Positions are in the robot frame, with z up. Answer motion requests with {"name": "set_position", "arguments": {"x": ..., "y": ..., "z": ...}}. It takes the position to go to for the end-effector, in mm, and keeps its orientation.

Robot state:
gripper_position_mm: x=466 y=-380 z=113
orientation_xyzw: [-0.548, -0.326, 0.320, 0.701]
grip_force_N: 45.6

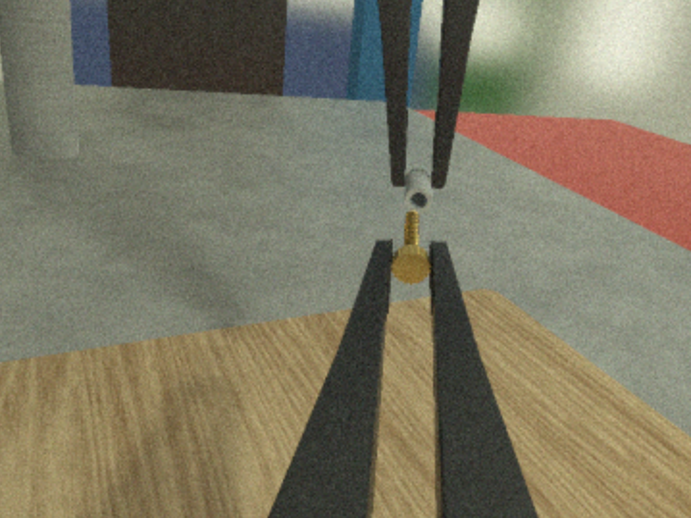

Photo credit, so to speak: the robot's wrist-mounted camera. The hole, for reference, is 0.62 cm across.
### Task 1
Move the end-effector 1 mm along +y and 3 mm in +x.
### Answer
{"name": "set_position", "arguments": {"x": 469, "y": -379, "z": 113}}
